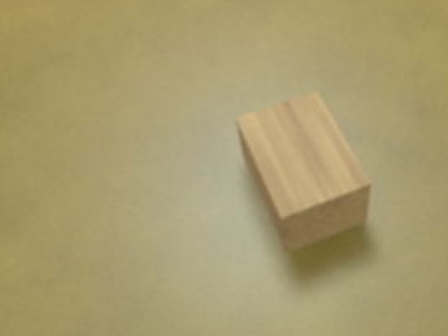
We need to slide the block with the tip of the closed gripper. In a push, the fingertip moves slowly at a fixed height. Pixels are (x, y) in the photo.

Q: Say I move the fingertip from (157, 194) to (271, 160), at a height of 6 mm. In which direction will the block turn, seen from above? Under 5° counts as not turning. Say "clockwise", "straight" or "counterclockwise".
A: clockwise
